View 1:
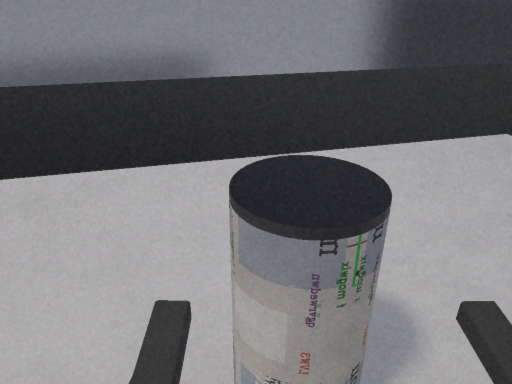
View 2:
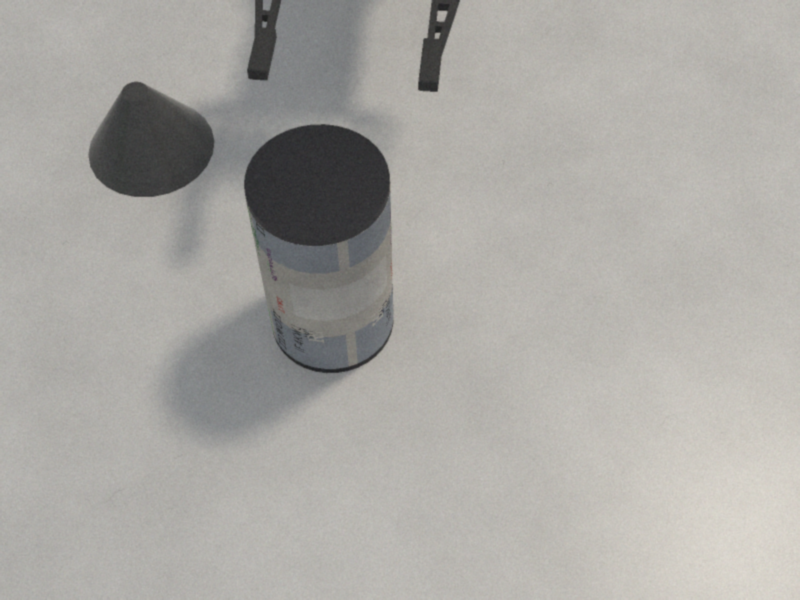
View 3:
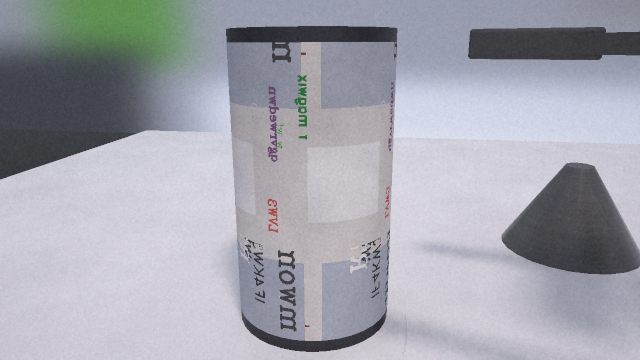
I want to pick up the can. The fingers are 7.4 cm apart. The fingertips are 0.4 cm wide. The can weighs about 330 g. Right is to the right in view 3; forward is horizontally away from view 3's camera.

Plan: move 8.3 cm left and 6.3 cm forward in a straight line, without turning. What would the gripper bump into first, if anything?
The can
